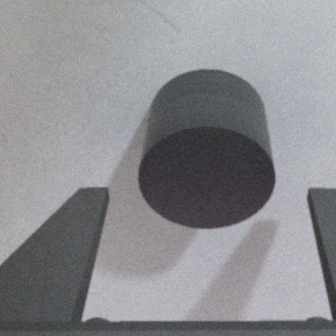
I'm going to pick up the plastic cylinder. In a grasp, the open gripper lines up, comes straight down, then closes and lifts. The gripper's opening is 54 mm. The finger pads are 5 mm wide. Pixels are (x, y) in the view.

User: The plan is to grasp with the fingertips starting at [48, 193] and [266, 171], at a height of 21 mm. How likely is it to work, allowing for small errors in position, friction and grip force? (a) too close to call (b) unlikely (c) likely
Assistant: a
